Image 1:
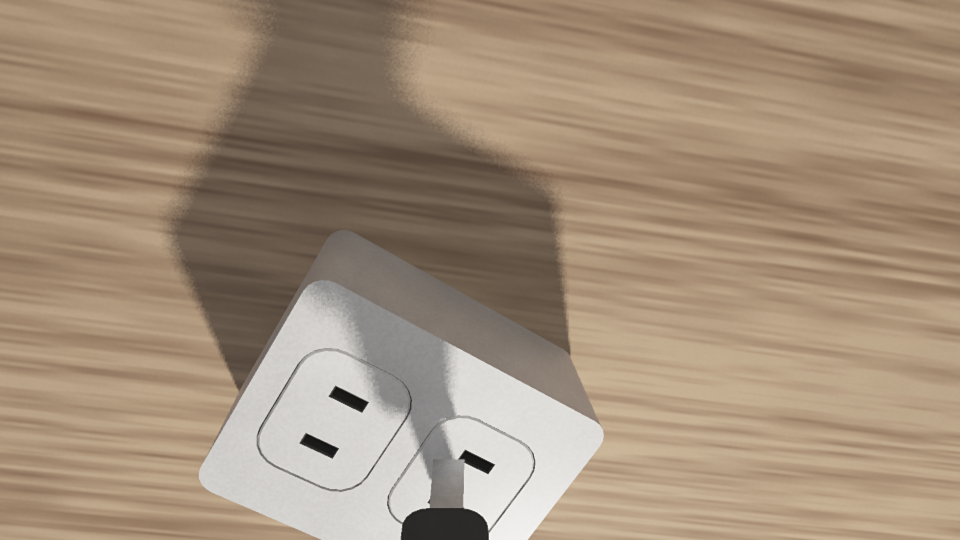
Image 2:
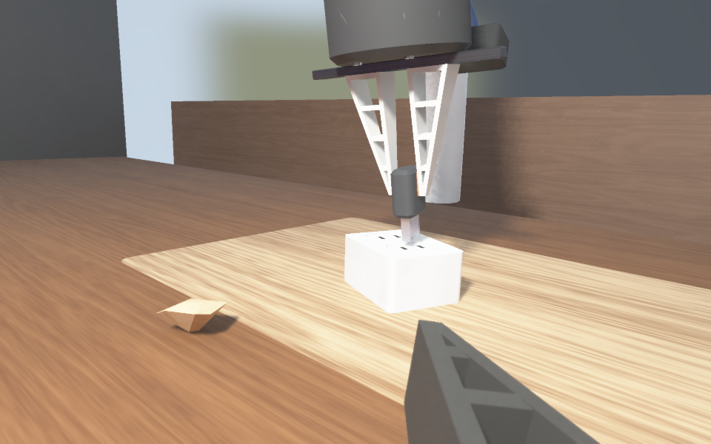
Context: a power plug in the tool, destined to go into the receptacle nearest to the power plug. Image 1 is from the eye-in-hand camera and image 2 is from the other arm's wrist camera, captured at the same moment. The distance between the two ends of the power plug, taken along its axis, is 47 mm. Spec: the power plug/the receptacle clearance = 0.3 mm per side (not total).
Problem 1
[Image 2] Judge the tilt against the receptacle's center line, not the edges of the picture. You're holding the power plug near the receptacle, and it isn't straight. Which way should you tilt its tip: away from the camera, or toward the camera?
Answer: toward

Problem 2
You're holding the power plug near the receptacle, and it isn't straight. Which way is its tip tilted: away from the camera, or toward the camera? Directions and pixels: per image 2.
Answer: away

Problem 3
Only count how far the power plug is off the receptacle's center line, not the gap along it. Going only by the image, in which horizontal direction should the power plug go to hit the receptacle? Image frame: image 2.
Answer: Rightward

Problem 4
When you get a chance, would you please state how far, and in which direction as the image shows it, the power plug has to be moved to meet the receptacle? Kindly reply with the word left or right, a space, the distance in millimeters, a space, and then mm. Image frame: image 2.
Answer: right 1.0 mm

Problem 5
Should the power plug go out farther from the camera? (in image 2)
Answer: No

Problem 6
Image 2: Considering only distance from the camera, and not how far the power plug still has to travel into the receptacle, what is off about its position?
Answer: It is too far from the camera

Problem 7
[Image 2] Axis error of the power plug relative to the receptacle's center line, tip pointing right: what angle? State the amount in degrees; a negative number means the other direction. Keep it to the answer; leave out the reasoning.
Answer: 6

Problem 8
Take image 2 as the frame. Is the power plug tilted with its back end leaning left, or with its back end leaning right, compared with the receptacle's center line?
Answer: left

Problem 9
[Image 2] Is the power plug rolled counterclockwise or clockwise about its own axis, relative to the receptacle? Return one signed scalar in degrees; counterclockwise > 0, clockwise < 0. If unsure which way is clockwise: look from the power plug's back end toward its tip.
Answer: 32
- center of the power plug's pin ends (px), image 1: (449, 485)
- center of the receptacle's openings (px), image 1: (461, 483)
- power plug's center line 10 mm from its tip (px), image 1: (447, 521)
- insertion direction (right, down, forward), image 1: [-0.07, -0.34, 0.94]
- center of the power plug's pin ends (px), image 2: (411, 239)
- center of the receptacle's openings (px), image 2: (412, 247)
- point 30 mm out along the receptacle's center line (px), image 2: (414, 202)
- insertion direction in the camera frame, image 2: [-0.03, 0.98, 0.20]
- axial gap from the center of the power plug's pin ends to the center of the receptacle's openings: 4.7 mm
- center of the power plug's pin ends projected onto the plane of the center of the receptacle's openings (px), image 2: (410, 245)
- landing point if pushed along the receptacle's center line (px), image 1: (448, 471)

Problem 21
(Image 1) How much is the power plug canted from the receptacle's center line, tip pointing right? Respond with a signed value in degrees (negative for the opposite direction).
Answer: 4
